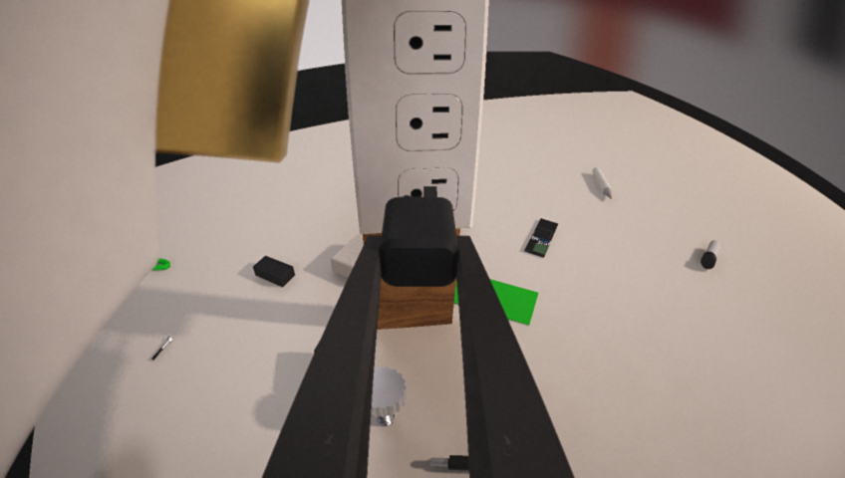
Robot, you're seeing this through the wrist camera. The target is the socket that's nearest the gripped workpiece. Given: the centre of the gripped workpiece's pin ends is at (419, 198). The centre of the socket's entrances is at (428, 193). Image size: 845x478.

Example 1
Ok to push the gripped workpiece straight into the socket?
Not yet. Tilt the gripped workpiece's back end 6° right, pivoting on its tip. Move the gripped workpiece 4.9 mm right and 1.3 mm away from the camera. Then push it straight in.
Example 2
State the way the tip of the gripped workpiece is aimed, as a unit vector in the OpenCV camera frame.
[0.00, -0.60, 0.80]
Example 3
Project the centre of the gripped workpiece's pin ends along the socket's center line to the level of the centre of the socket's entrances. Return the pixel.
(417, 193)
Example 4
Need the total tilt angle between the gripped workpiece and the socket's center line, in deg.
6°
